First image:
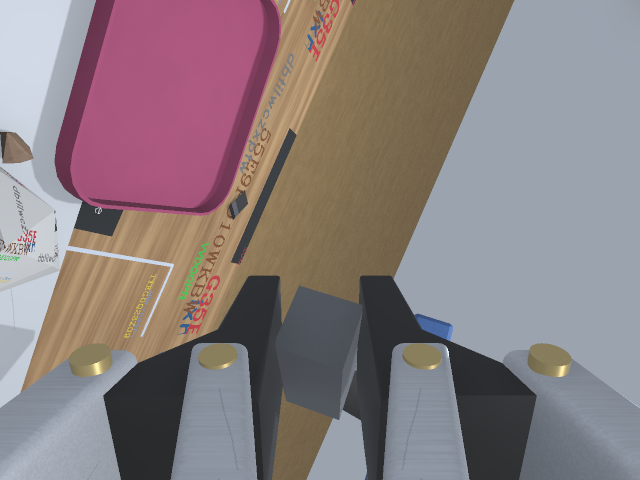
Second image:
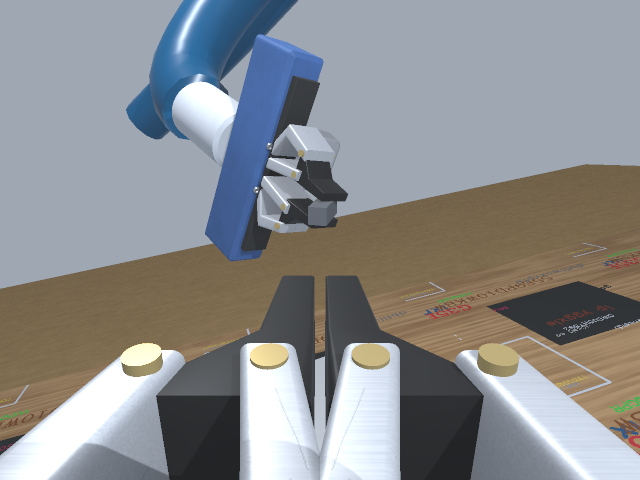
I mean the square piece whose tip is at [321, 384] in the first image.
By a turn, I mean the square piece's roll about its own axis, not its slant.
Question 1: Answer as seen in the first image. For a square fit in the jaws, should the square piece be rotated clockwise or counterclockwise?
counterclockwise
